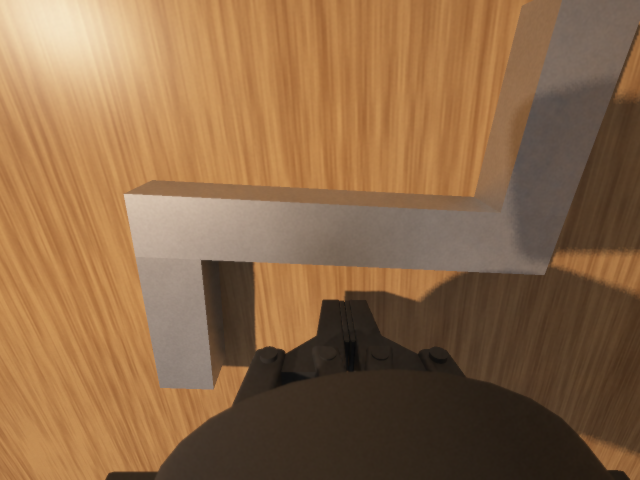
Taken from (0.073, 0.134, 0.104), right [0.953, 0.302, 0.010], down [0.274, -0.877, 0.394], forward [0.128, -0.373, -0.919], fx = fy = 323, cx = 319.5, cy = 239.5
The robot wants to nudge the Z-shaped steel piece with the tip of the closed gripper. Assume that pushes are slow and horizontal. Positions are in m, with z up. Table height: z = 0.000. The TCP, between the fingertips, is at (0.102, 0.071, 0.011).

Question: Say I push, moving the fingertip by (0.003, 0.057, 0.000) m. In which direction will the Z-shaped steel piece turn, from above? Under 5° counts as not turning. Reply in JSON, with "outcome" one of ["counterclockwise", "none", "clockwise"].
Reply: {"outcome": "counterclockwise"}

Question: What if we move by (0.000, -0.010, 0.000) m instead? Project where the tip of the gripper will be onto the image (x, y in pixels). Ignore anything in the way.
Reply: (334, 336)

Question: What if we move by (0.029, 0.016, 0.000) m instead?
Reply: (439, 299)

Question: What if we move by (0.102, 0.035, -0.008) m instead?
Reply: (632, 296)

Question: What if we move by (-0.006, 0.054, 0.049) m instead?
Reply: (451, 215)
